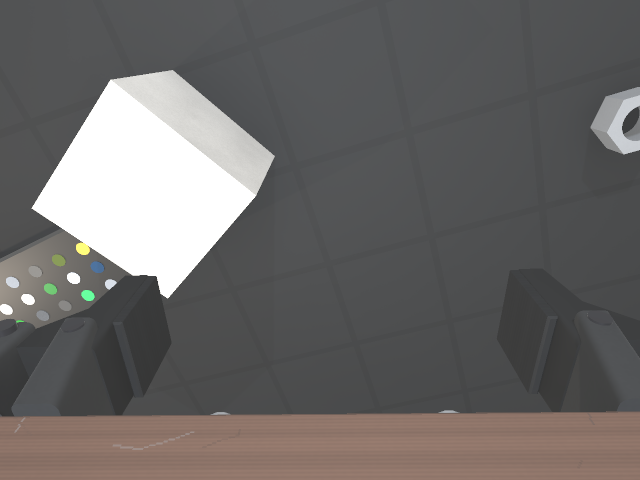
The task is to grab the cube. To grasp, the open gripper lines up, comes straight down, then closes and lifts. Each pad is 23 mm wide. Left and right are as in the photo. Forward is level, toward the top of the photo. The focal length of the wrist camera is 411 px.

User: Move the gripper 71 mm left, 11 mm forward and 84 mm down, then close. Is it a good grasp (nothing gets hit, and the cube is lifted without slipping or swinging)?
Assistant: Yes.

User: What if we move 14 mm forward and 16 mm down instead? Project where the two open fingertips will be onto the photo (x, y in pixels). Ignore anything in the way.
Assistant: (176, 241) and (490, 235)

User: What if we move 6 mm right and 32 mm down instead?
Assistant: (215, 257) and (485, 252)

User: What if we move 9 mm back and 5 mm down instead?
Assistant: (175, 323) and (489, 319)
